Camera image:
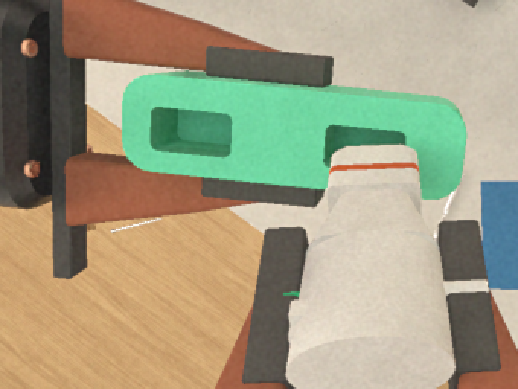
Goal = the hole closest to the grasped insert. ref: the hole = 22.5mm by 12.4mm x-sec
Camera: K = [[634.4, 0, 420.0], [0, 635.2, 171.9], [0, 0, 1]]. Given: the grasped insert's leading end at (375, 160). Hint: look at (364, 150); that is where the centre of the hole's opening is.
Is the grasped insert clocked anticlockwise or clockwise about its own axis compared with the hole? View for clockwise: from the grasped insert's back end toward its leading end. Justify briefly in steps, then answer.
Across its leading end, its midline runs from (344, 162) to (407, 159)
Matched to the hole, that would run from (343, 158) to (407, 163)
So it's rolled about 7° anticlockwise
=> Anticlockwise
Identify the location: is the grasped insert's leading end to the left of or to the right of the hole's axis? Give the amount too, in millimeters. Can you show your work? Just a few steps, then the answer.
Leading end at (375, 160), hole at (364, 150)
Gap along the axis ≈ 5.0 mm
Pushed straight in, it lands at (377, 157)
Its miss has a component of 12.4 px to the right
Scale that way ≈ 3.6 px/mm
Offset = 12.4 / 3.6 = 3.4 mm
=> 3.4 mm right
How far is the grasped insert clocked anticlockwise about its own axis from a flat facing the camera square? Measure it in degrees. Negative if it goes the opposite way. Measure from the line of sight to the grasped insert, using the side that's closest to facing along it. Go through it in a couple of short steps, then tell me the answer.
Across its leading end, its midline runs from (344, 162) to (407, 159)
Square to the camera, that would run from (343, 160) to (407, 161)
So it's rolled about 4° anticlockwise
=> +4
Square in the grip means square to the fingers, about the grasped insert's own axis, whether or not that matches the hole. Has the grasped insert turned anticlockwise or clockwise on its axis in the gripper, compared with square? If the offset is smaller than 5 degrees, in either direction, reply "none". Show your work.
Across its leading end, its midline runs from (344, 162) to (407, 159)
Square in the fingers, that would run from (344, 162) to (407, 159)
So it's rolled about 0°
=> none
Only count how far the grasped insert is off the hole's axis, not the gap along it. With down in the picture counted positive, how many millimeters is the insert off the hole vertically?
2.1 mm
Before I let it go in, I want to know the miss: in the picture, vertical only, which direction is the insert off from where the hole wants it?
Down
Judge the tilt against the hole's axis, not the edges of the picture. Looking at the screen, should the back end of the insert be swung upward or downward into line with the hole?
upward
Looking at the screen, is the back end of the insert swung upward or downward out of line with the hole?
downward
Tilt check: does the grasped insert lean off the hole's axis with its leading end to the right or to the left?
Left
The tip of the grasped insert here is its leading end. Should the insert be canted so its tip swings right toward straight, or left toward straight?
Right
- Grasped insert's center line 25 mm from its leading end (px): (374, 210)
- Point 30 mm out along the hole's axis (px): (351, 171)
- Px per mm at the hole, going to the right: 3.6
